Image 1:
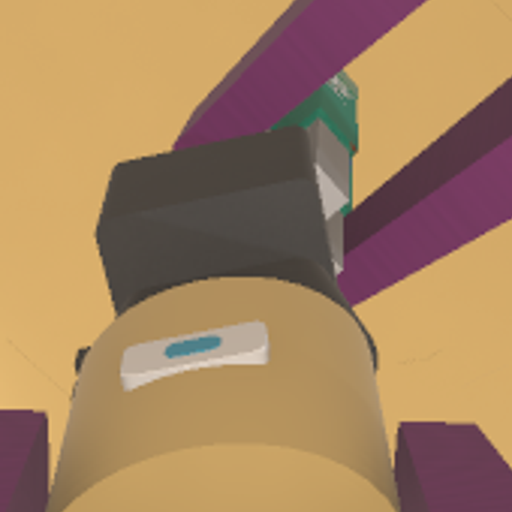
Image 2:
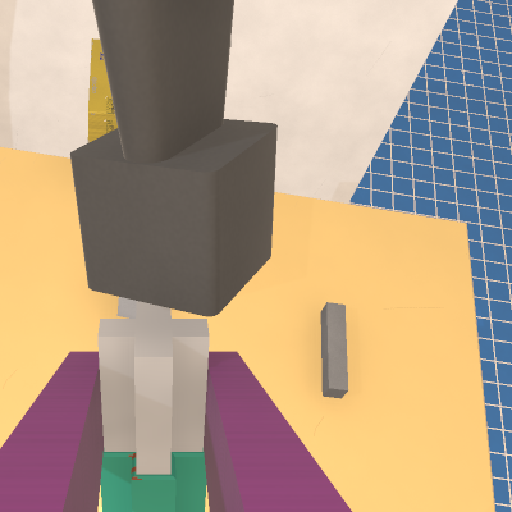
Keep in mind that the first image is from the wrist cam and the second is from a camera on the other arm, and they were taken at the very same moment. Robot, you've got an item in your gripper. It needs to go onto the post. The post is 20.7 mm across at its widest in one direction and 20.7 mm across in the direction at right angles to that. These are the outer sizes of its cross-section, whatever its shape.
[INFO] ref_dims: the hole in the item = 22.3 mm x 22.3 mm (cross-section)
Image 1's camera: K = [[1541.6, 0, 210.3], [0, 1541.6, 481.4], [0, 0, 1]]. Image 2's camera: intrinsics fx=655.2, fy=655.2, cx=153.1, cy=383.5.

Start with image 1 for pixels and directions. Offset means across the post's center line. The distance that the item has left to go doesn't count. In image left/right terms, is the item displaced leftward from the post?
Yes
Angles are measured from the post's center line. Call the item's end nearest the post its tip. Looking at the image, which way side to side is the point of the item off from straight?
Left
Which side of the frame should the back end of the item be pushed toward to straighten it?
Left
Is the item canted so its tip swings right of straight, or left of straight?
Left
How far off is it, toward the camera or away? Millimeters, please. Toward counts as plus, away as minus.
+0.8 mm
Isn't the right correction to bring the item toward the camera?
No
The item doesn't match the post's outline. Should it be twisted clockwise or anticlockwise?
anticlockwise
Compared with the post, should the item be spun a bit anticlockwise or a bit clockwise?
anticlockwise
